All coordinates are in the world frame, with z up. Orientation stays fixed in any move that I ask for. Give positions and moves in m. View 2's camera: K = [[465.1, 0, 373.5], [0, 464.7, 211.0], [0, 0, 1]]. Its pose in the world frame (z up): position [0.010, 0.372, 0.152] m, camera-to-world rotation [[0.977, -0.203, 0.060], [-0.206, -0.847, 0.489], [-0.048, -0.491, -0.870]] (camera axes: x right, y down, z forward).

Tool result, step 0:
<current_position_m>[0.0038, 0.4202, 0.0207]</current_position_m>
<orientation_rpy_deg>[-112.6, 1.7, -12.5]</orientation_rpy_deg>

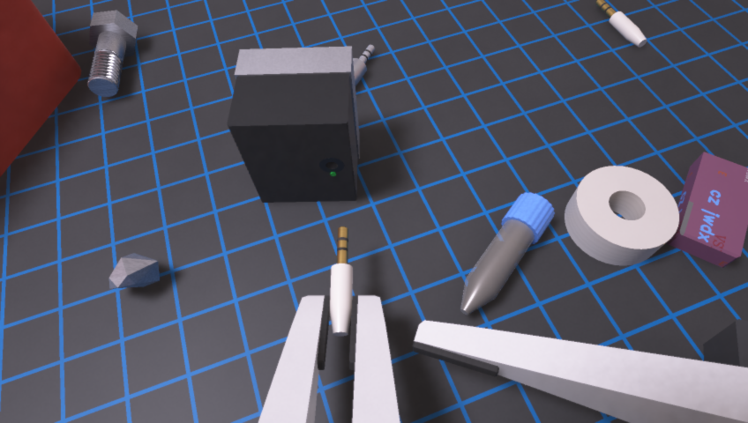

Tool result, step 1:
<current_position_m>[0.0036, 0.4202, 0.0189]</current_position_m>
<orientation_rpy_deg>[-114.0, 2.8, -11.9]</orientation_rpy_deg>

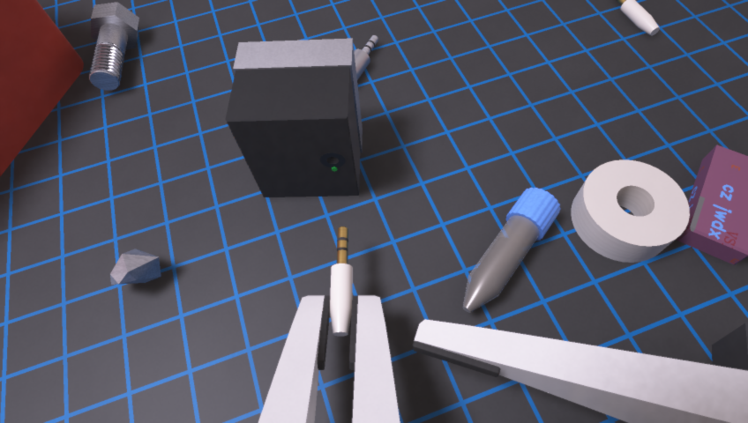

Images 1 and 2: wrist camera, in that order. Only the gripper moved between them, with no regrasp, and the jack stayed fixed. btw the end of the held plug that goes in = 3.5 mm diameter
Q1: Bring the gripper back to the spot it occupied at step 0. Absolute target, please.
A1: [0.0038, 0.4202, 0.0207]

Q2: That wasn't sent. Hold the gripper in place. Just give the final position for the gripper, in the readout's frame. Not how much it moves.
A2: [0.0036, 0.4202, 0.0189]
